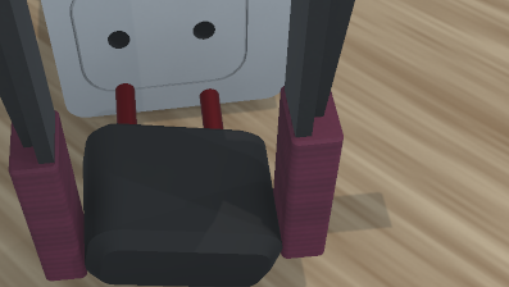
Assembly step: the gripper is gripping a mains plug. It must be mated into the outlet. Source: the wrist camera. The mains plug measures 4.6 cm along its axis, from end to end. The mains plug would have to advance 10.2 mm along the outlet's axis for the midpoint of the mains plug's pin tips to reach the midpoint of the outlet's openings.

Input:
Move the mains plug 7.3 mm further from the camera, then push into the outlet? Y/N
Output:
No. That move goes the wrong way. Swing the mains plug's rear end 5° nearer to the camera, pivoting on its tip. Twist it 14° anticlockwise, as seen from its rear end. Move the mains plug 7.3 mm nearer to the camera. Then slide it straight in.

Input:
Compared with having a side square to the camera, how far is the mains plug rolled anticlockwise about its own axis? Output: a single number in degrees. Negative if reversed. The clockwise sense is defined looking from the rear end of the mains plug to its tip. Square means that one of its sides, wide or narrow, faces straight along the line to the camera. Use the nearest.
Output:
-14

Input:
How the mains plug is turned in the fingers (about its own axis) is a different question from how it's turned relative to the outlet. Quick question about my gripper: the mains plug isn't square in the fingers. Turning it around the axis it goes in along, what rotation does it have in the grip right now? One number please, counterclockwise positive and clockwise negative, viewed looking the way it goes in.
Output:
-14°
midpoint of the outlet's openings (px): (161, 35)
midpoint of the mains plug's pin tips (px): (167, 91)
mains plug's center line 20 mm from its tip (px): (174, 163)
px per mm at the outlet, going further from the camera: 3.6
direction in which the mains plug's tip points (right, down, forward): [-0.05, -0.86, 0.51]
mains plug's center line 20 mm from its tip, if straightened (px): (174, 158)
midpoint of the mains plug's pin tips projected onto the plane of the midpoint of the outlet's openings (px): (164, 60)
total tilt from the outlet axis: 5°
